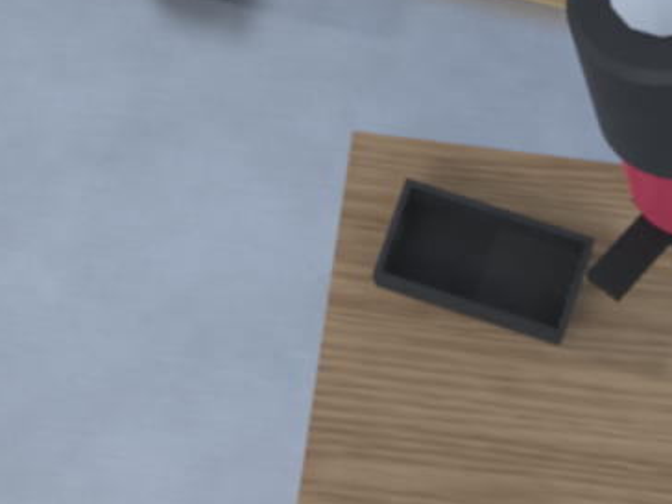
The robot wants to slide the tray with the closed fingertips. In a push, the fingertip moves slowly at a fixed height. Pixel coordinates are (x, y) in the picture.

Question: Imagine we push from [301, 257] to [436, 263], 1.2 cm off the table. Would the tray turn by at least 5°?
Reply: No.
